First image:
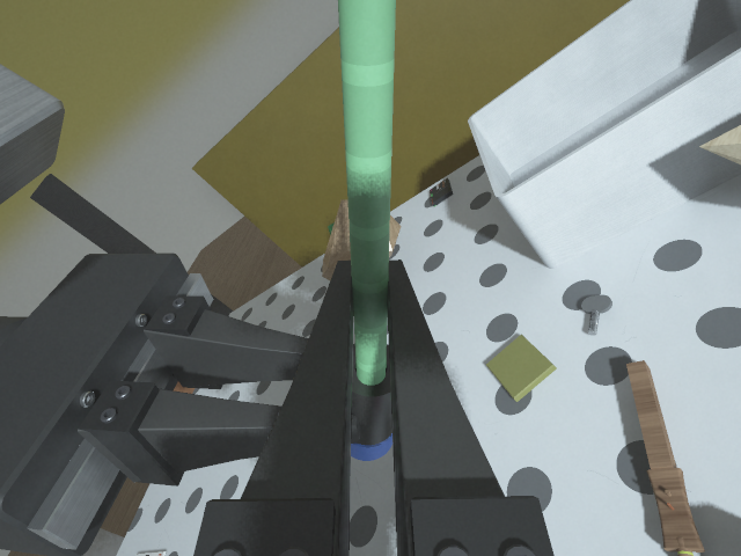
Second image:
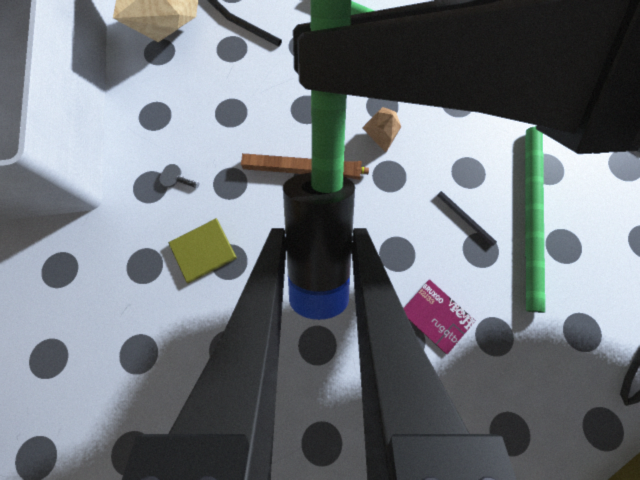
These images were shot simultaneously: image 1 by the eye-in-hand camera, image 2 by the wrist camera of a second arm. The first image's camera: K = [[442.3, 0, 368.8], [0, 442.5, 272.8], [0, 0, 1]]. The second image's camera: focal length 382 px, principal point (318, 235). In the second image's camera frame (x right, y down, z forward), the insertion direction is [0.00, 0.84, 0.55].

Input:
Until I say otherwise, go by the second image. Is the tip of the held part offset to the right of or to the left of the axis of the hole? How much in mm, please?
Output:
right, 2.4 mm
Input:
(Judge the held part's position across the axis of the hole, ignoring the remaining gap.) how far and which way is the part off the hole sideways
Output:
2.4 mm right
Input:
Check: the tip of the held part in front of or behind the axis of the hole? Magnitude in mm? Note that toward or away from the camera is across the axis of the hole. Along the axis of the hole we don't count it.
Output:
behind, 0.4 mm
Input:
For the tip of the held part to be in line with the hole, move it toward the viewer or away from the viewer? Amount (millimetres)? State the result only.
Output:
toward, 0.4 mm
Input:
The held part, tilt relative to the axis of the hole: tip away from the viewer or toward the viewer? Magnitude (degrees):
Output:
away, 2.6°
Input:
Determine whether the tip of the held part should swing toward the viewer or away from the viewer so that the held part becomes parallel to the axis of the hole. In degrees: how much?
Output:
toward, 2.6°
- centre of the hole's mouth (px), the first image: (371, 366)
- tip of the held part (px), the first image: (371, 372)
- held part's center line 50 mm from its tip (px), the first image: (369, 248)
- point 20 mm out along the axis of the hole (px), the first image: (373, 325)
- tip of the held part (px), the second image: (327, 185)
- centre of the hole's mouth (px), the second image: (318, 186)
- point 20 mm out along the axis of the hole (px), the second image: (318, 117)
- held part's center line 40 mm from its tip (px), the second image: (330, 31)
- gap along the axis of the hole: 0.4 mm
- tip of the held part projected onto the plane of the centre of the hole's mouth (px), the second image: (327, 186)
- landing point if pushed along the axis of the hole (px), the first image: (371, 373)
